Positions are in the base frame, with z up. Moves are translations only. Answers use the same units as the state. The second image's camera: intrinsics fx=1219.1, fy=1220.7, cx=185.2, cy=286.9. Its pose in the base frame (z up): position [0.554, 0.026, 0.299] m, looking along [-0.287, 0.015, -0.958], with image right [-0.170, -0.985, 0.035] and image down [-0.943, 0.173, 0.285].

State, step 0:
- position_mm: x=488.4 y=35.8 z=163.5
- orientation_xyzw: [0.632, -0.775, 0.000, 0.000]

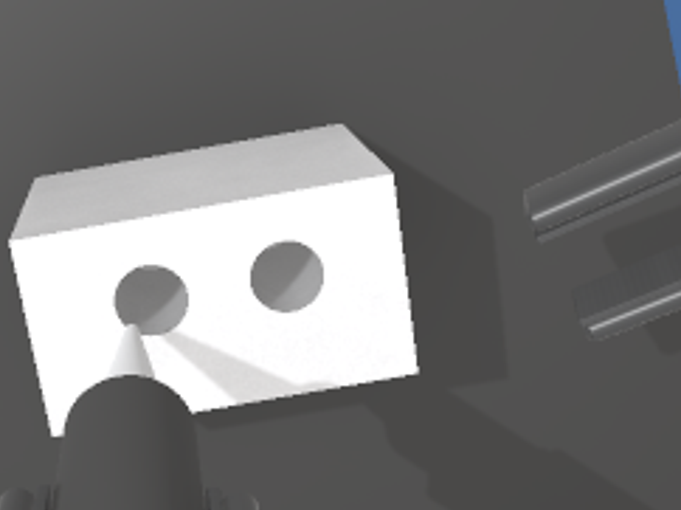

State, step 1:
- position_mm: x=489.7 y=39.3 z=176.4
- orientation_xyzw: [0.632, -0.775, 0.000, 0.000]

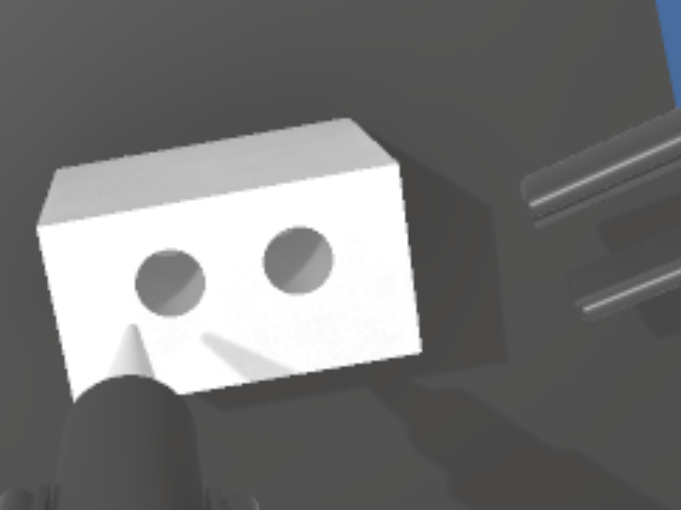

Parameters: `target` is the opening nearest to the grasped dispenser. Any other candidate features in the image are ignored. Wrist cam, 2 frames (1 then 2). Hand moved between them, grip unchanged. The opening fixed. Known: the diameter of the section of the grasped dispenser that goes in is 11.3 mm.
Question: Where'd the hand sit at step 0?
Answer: x=488.4 y=35.8 z=163.5
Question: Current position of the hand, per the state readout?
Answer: x=489.7 y=39.3 z=176.4
